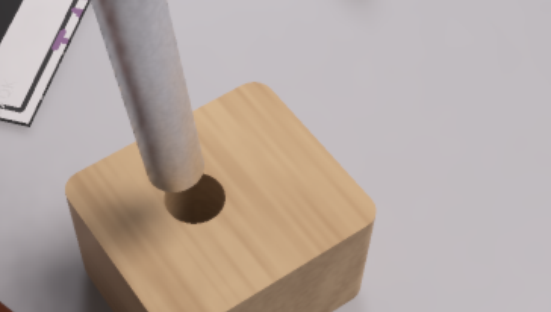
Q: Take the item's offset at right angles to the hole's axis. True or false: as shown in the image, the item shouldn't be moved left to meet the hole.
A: True
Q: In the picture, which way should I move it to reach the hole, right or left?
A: right
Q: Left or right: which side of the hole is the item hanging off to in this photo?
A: left
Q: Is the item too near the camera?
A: Yes
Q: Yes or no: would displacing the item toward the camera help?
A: No
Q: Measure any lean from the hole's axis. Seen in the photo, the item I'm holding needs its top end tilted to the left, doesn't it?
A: No
